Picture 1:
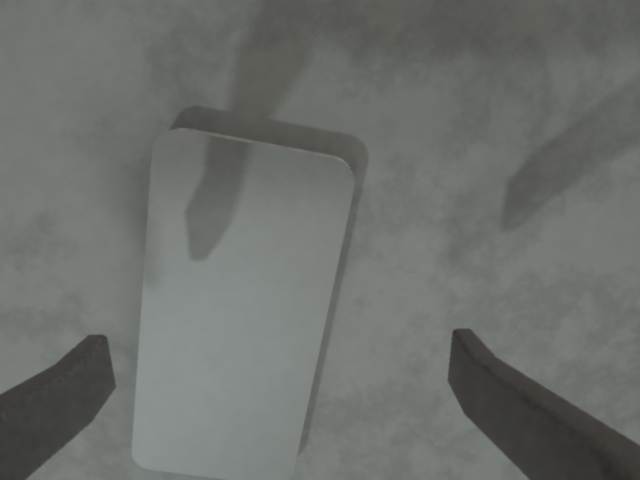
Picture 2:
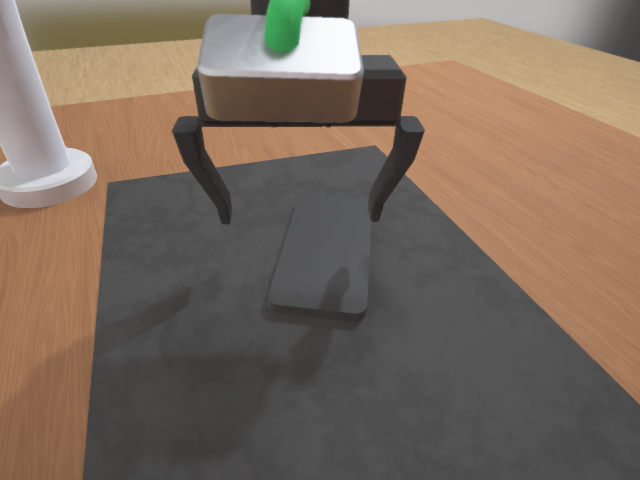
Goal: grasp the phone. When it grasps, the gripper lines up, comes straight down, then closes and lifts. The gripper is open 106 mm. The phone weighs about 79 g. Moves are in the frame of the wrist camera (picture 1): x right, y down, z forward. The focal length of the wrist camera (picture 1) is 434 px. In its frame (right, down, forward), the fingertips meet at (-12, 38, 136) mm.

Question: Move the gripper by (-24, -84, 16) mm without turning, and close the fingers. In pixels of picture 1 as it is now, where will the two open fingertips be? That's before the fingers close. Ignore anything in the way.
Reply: (65, 108) and (368, 106)

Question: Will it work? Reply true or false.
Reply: false

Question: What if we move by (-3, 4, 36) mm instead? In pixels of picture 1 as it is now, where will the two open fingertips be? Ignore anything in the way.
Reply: (148, 347) and (416, 342)

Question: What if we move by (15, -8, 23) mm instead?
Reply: (183, 323) and (472, 319)

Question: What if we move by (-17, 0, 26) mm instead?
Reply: (100, 343) and (384, 338)

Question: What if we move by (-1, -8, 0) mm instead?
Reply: (109, 336) and (447, 331)
